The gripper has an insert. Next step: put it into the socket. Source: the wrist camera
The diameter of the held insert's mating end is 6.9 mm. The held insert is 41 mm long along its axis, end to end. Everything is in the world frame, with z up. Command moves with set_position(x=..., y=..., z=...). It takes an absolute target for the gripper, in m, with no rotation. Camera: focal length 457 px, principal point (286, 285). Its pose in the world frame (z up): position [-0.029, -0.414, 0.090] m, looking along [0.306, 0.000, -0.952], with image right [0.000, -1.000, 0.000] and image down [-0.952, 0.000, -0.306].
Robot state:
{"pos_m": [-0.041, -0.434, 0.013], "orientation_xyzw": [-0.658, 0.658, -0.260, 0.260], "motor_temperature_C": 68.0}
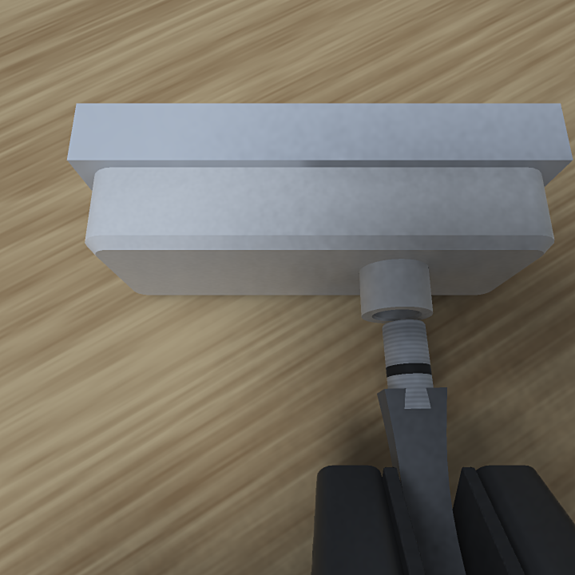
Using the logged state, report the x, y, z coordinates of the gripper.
[-0.041, -0.434, 0.013]
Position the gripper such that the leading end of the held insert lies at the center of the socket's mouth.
set_position(x=-0.040, y=-0.433, z=0.015)
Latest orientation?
[-0.658, 0.658, -0.260, 0.260]
